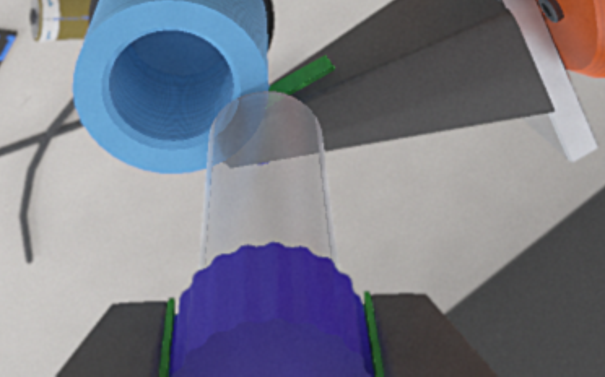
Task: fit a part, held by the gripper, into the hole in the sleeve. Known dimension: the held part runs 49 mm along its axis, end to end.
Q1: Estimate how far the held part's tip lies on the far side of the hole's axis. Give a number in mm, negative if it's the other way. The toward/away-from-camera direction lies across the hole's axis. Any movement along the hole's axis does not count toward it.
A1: 7

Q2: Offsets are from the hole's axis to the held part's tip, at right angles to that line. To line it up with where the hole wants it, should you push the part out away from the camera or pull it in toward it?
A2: Pull in

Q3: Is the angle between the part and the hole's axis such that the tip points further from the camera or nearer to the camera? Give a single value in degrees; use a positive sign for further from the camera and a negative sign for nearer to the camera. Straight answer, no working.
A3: 0.0

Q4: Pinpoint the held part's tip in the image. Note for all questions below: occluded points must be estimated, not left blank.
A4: (265, 138)

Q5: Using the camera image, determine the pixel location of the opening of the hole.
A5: (170, 89)

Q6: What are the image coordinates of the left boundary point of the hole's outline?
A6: (107, 86)

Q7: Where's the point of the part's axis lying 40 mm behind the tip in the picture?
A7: (270, 335)

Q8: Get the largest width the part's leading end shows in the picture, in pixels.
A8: 102 px

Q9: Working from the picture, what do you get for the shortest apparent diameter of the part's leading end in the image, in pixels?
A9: 88 px

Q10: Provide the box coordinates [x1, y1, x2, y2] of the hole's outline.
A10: [108, 33, 233, 144]

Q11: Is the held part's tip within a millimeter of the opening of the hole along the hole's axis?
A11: yes

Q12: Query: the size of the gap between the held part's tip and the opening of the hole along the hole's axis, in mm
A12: 1 mm

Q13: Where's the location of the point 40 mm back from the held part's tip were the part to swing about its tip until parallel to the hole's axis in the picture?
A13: (270, 335)

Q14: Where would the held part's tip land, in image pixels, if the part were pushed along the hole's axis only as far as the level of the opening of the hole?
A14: (265, 136)
